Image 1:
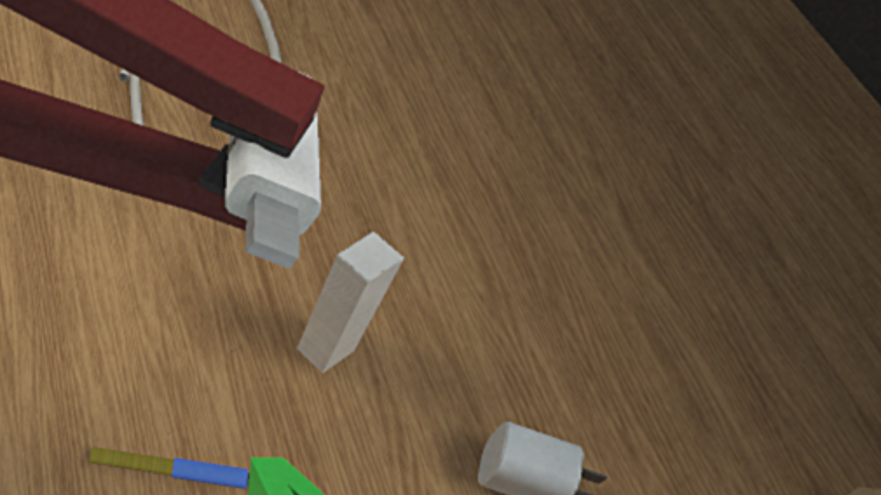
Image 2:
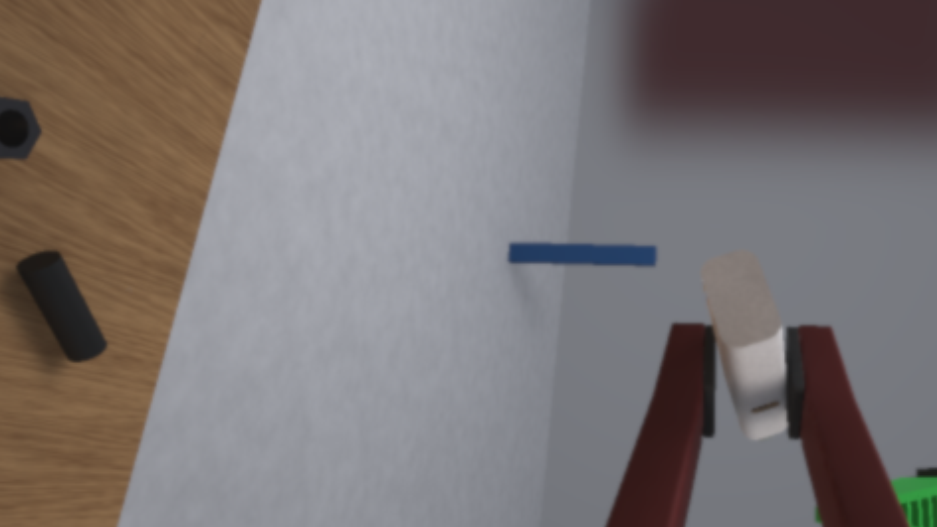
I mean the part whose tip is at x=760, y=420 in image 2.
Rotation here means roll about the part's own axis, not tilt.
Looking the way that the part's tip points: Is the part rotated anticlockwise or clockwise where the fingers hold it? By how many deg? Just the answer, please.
anticlockwise, 17°

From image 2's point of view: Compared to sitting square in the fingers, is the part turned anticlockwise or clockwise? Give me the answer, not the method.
anticlockwise
